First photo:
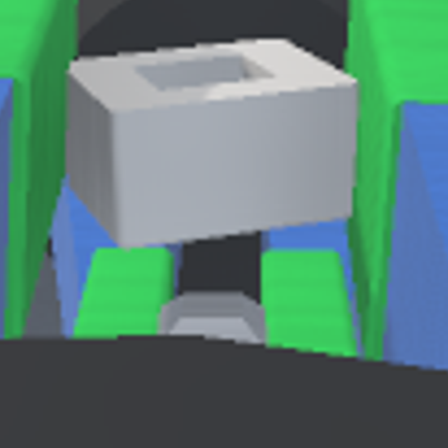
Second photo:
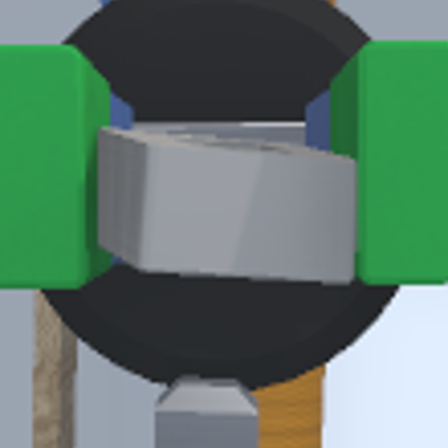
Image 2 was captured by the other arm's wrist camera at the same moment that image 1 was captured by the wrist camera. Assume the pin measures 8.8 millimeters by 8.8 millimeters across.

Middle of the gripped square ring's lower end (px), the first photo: (209, 200)
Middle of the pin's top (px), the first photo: (212, 305)
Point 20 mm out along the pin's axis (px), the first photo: (214, 65)
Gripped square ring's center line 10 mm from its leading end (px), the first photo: (202, 75)
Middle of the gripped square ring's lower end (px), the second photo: (216, 261)
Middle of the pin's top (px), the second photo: (208, 381)
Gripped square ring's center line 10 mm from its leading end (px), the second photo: (227, 147)
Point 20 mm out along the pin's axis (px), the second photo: (217, 148)
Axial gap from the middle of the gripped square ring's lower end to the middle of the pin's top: 10.1 mm
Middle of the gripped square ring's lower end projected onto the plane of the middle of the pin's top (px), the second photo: (212, 376)
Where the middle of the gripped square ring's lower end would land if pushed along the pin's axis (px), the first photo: (208, 323)
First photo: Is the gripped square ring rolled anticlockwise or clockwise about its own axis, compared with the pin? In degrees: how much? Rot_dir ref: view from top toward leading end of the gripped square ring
17 degrees anticlockwise
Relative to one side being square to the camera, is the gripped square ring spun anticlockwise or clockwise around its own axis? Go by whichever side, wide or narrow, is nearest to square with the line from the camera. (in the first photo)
Anticlockwise
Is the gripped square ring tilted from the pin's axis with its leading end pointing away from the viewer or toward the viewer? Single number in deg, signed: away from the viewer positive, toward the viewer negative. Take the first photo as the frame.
-3
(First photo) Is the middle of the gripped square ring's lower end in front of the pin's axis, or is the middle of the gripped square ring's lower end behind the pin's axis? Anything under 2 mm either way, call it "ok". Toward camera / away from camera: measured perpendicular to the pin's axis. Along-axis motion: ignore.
In front
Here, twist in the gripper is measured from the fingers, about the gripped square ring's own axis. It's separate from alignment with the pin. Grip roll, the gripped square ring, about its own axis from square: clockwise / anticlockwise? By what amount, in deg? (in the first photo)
17 degrees anticlockwise
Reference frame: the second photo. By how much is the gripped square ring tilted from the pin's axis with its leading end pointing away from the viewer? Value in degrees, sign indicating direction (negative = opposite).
3
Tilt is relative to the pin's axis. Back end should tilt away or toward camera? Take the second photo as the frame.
away
